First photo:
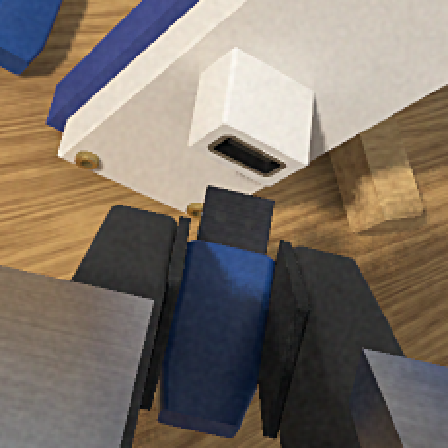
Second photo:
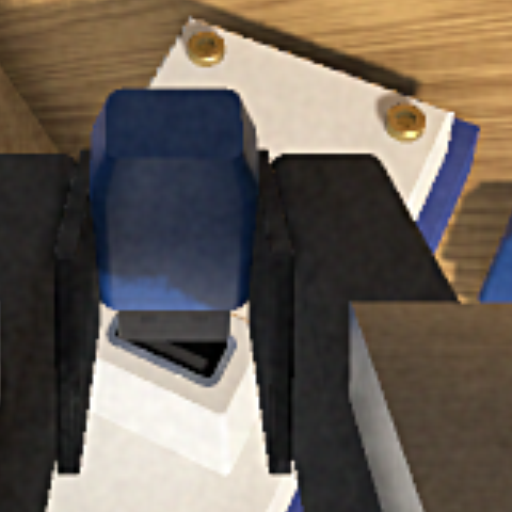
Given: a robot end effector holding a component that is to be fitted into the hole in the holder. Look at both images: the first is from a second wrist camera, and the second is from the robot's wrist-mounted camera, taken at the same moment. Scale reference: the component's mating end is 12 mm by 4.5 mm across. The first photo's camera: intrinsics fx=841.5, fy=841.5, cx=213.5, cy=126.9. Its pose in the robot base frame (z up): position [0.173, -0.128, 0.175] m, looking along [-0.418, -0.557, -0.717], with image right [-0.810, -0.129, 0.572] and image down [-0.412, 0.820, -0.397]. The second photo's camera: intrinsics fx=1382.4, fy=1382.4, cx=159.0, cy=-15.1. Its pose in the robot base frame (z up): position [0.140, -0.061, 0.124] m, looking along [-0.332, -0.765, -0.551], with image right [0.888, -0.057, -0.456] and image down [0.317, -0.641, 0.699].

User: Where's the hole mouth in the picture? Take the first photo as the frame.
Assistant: [247, 156]
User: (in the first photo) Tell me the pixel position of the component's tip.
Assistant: [239, 198]
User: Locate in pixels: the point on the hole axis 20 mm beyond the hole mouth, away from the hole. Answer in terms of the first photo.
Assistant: [235, 253]
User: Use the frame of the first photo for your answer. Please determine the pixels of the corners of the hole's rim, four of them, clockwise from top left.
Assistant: [212, 148], [228, 137], [282, 164], [265, 174]
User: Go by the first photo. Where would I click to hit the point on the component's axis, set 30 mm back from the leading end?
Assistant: [209, 361]
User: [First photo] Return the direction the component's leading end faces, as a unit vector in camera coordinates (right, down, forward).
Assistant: [0.17, -0.80, 0.58]
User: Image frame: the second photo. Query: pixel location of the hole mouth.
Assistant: [171, 339]
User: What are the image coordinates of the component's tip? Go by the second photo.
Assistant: [174, 321]
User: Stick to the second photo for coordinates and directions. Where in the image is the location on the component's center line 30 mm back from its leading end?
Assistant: [174, 180]
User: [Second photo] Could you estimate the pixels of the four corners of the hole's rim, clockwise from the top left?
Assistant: [133, 299], [229, 342], [210, 380], [113, 335]
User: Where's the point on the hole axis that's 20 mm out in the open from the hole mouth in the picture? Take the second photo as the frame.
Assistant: [161, 255]
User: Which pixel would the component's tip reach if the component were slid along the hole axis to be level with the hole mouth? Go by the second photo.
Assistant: [178, 364]
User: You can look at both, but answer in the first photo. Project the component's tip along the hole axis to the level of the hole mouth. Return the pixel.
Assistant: [245, 146]
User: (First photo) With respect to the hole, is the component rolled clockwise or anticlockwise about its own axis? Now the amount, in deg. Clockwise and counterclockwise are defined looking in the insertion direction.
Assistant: Anticlockwise, 27°
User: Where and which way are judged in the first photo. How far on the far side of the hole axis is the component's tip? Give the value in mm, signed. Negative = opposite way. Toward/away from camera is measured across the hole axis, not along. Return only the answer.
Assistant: -3
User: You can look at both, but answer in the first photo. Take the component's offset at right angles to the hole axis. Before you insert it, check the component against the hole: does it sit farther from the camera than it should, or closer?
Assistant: Closer
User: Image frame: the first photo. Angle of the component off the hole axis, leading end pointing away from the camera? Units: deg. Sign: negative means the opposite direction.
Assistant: +1
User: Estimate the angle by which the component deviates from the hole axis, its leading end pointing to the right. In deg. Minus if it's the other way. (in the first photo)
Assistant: +3
